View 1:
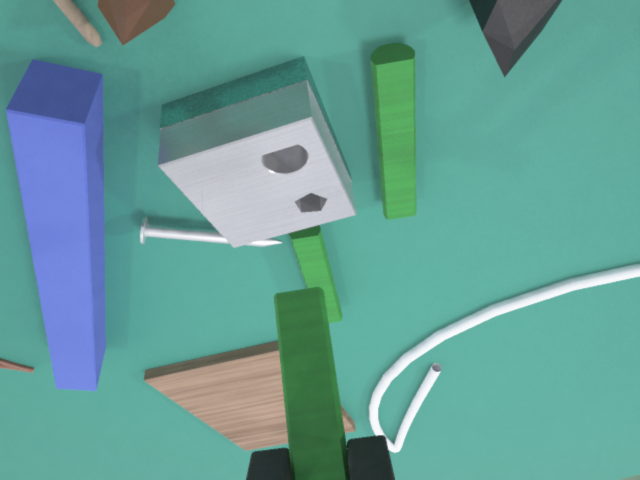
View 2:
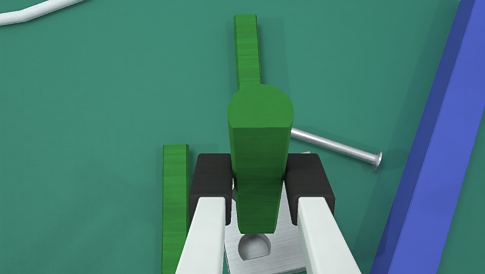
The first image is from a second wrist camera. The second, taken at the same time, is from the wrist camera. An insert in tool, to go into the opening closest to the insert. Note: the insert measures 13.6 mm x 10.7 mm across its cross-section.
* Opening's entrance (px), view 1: (285, 159)
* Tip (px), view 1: (298, 294)
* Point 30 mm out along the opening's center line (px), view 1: (292, 238)
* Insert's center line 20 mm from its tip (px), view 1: (308, 369)
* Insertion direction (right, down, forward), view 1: [-0.10, -0.84, 0.54]
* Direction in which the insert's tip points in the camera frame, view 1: [-0.13, -0.89, 0.44]
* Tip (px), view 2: (257, 222)
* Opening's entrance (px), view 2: (254, 247)
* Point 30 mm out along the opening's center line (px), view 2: (256, 235)
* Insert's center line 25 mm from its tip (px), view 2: (257, 196)
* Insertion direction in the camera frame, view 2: [0.00, 0.39, 0.92]
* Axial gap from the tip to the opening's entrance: 47.3 mm
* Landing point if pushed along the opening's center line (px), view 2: (253, 244)
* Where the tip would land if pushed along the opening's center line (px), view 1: (286, 161)
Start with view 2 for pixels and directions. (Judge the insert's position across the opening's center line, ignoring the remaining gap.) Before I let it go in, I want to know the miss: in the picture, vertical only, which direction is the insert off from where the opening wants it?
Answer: Up
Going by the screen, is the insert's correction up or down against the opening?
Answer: The correction is down on the screen.
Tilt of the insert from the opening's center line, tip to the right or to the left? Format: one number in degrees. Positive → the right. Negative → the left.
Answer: 1
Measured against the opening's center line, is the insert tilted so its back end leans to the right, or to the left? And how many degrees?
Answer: 1° left
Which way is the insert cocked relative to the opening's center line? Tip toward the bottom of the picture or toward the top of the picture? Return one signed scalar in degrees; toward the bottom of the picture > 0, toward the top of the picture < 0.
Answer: 6
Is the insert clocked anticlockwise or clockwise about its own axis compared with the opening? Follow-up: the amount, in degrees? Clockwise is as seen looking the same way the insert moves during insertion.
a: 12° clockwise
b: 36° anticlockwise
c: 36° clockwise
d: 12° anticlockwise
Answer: a
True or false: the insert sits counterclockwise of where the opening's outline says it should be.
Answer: False.
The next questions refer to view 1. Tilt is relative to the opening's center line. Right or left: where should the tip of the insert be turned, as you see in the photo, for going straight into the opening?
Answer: right
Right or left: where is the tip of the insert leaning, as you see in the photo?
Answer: left
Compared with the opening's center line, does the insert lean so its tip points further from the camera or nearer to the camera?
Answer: Nearer
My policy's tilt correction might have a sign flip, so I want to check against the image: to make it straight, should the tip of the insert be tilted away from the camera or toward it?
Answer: The tip should be tilted away from the camera.
